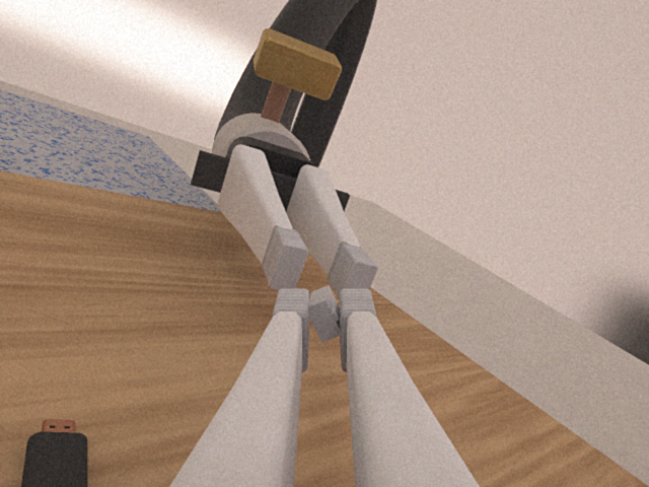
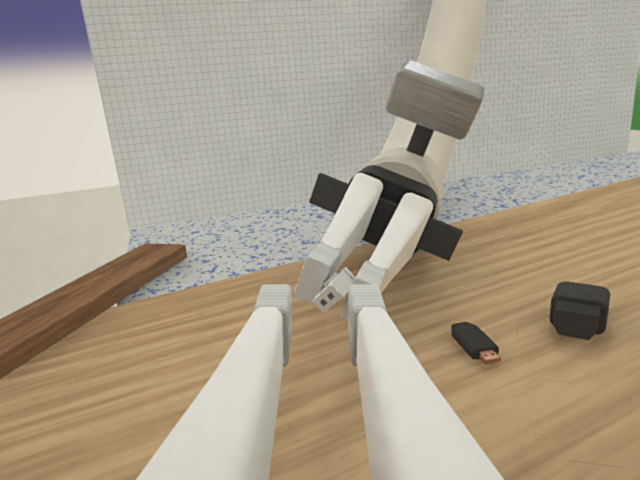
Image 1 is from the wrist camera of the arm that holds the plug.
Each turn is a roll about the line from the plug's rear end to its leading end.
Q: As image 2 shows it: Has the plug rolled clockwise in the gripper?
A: yes
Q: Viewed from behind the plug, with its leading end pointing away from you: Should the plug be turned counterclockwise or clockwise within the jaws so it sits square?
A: clockwise
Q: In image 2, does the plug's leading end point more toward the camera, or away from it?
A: toward
